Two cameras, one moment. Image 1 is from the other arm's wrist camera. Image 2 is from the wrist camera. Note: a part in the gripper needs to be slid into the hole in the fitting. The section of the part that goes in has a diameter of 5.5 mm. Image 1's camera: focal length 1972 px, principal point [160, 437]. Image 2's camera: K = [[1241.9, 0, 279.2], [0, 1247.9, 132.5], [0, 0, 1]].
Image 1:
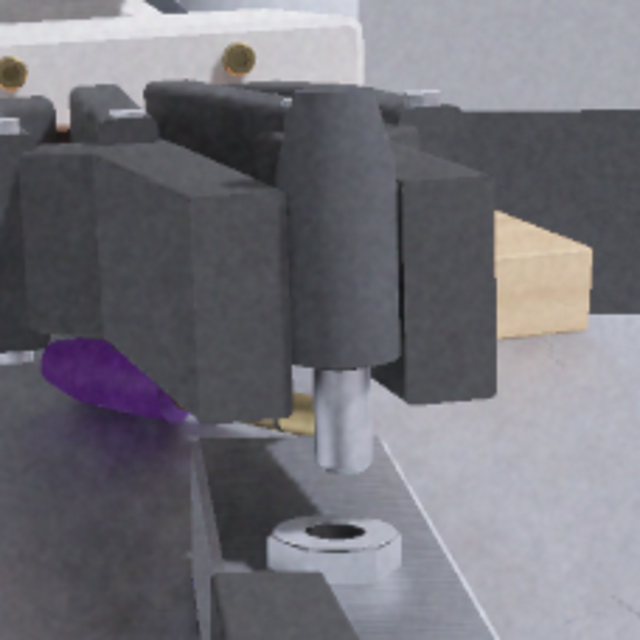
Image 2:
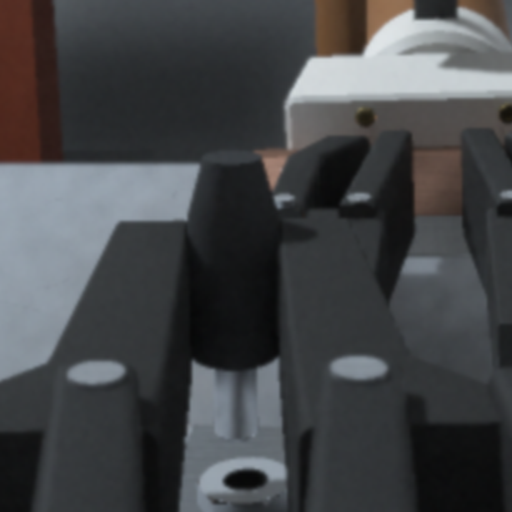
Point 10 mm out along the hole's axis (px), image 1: [336, 430]
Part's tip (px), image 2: [236, 435]
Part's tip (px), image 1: [344, 468]
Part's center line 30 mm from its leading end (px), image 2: [232, 204]
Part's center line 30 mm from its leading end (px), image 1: [335, 154]
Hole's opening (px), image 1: [335, 531]
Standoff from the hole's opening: 6.2 mm
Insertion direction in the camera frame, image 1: [0.01, 0.97, 0.23]
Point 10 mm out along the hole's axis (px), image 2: [241, 406]
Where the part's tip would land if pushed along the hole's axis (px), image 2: [238, 480]
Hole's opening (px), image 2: [245, 479]

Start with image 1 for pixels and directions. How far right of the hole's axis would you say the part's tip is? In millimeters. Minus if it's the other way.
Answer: 0.8
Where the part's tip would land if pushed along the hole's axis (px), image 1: [343, 530]
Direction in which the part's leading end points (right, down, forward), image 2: [0.01, 0.98, 0.21]
